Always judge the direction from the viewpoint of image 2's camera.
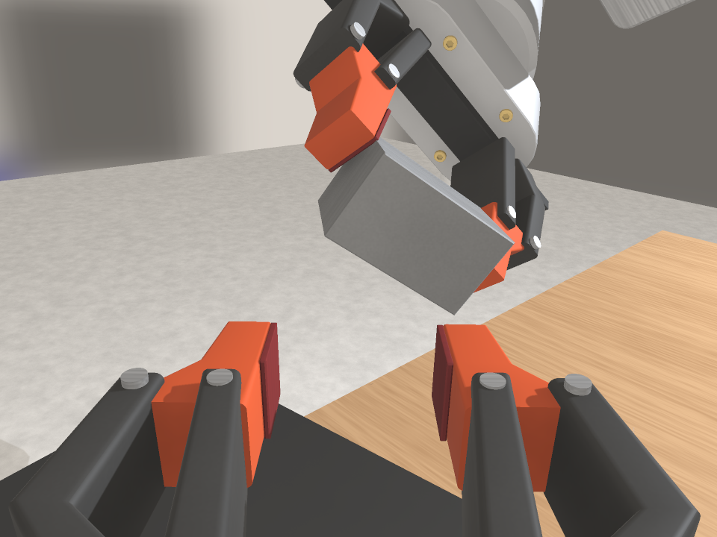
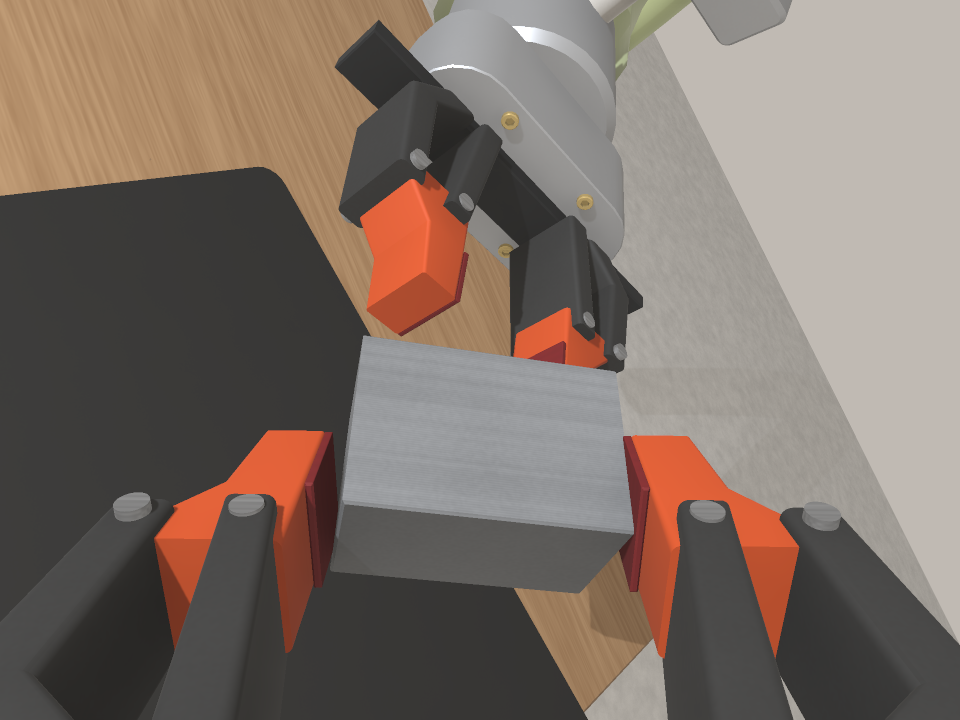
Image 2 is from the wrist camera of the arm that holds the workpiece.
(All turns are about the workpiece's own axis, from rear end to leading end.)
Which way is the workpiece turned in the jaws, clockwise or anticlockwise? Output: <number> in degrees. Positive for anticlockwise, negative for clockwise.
-12
